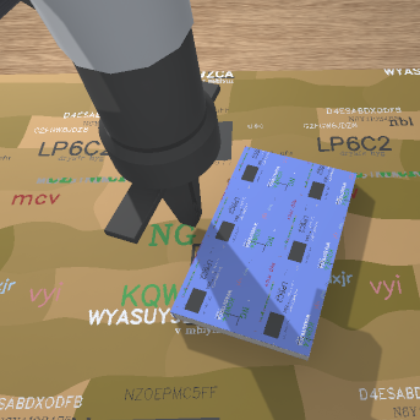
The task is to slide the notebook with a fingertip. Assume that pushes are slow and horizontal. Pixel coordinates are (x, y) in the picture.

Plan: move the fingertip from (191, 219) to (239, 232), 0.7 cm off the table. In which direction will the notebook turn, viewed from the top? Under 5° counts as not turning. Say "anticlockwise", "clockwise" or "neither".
neither
